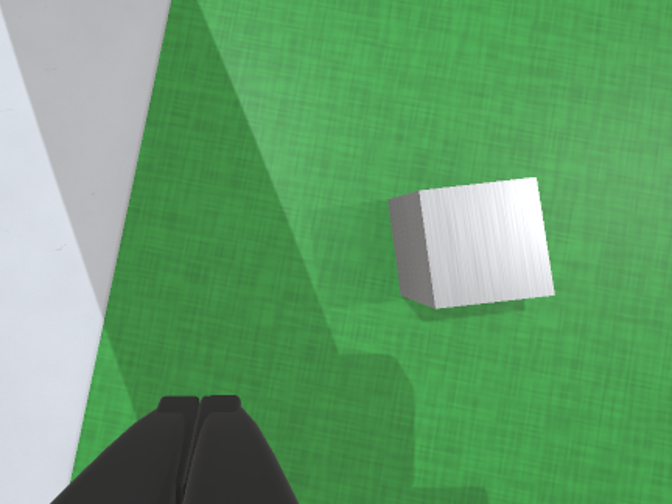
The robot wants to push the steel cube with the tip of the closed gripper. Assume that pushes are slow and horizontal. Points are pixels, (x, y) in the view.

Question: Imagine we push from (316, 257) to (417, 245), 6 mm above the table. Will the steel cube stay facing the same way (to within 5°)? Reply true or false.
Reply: true

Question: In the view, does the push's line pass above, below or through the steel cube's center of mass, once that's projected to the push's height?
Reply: Through it

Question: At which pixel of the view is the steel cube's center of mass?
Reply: (462, 242)

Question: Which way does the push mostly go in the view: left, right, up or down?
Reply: right
